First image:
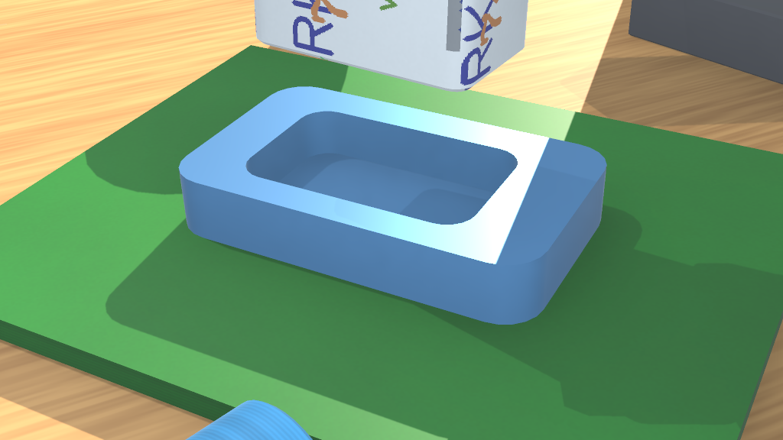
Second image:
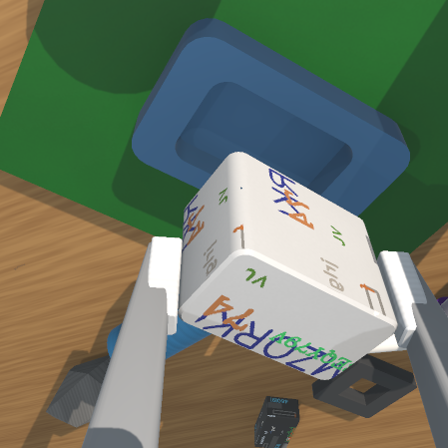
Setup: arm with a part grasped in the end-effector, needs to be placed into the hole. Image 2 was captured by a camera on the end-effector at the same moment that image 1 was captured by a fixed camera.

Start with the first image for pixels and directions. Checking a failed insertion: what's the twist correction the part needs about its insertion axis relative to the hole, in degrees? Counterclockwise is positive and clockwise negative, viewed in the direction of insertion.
3°
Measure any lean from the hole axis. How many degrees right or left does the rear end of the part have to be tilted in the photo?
2° left.
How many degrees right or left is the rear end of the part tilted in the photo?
2° right.
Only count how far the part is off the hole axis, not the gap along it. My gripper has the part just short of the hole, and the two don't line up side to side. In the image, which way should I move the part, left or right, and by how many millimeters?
Left, 2.1 mm
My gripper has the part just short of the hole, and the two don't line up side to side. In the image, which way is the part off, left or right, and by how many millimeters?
Right, 2.1 mm
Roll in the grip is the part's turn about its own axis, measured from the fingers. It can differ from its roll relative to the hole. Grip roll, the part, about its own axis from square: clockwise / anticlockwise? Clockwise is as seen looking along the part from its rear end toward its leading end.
Clockwise
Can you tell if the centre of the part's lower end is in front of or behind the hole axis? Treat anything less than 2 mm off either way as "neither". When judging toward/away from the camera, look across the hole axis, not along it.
In front
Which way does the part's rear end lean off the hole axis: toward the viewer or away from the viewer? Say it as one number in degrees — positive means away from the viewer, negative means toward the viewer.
1
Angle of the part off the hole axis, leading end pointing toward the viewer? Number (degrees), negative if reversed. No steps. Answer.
1
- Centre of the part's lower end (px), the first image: (389,44)
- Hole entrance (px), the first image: (381,162)
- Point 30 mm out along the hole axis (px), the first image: (377,23)
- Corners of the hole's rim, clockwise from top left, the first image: (233,170), (315,107), (527,154), (462,231)
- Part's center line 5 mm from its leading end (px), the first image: (389,19)
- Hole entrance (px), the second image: (263,152)
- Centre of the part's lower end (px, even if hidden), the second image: (274,217)
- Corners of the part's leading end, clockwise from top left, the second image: (235,149), (364,222), (306,274), (183,212)
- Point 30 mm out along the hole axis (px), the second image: (268,216)
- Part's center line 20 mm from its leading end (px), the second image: (281,269)
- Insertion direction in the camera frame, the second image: [0.04, -0.64, 0.77]
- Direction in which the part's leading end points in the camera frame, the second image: [0.01, -0.62, 0.78]
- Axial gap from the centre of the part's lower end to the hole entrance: 26.9 mm
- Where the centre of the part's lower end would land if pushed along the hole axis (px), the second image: (269,160)
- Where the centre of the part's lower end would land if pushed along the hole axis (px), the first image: (392,169)
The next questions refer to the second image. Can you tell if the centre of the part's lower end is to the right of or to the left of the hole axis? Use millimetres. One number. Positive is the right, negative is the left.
1.7
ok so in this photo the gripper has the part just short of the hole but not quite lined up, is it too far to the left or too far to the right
too far to the right
